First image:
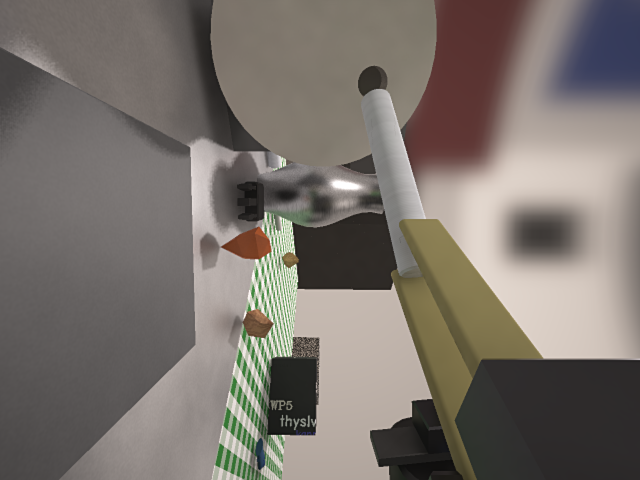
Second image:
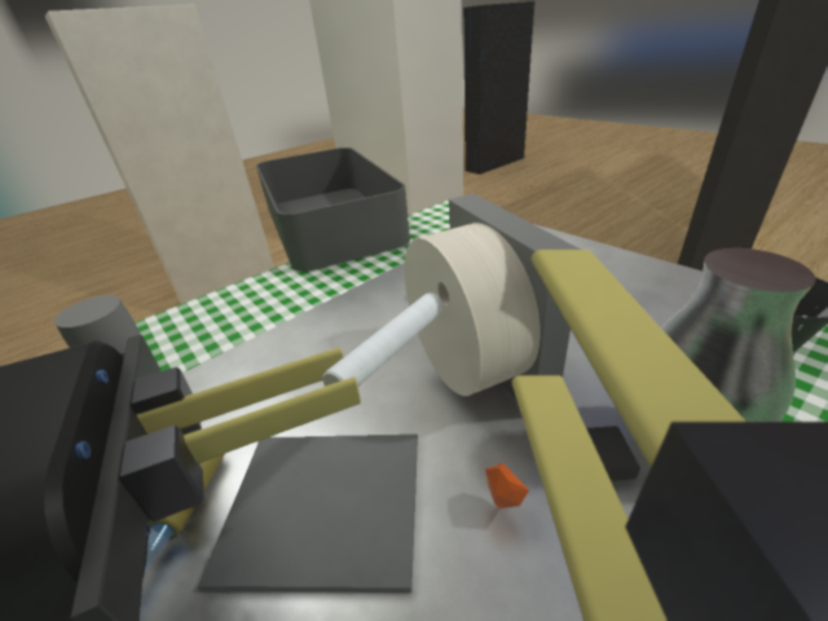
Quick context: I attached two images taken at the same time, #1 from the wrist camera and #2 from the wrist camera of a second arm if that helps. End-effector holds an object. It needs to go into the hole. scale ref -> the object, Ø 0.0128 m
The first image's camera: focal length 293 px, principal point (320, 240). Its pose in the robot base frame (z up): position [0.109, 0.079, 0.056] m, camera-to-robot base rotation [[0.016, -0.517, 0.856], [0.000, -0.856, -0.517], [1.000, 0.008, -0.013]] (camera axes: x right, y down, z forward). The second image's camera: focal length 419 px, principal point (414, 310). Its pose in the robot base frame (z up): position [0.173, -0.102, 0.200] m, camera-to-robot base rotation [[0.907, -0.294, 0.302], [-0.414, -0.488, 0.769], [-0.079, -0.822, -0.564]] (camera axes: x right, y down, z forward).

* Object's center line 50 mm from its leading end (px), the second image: (377, 350)
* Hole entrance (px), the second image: (443, 293)
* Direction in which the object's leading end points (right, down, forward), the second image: [0.52, -0.42, 0.74]
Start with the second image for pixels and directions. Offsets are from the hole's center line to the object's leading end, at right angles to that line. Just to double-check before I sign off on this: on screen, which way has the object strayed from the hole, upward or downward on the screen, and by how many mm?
Downward, 3.4 mm
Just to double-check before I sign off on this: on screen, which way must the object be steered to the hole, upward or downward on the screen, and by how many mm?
Upward, 3.4 mm
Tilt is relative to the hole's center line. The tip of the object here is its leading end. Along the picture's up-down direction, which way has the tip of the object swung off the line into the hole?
Upward
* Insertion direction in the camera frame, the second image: [0.91, -0.29, 0.30]
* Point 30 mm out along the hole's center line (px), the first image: (384, 87)
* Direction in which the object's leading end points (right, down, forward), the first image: [-0.10, -0.90, 0.41]
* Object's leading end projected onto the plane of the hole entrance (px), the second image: (448, 298)
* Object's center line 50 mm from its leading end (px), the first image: (400, 197)
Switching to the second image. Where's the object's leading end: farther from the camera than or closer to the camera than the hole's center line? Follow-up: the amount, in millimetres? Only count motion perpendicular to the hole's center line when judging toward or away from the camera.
Closer, 5.4 mm
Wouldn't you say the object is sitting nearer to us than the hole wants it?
Yes
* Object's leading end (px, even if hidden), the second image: (433, 303)
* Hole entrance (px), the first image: (372, 82)
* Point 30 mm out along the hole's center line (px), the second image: (392, 309)
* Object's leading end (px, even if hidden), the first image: (375, 100)
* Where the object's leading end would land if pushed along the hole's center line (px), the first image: (372, 98)
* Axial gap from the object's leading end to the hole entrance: 9.4 mm
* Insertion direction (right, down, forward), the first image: [0.02, -0.52, 0.86]
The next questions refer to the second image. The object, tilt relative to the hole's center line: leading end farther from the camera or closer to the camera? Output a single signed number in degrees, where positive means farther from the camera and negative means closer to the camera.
+32
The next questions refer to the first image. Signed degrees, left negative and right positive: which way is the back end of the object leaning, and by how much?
+7°
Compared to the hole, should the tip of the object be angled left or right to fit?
Right.
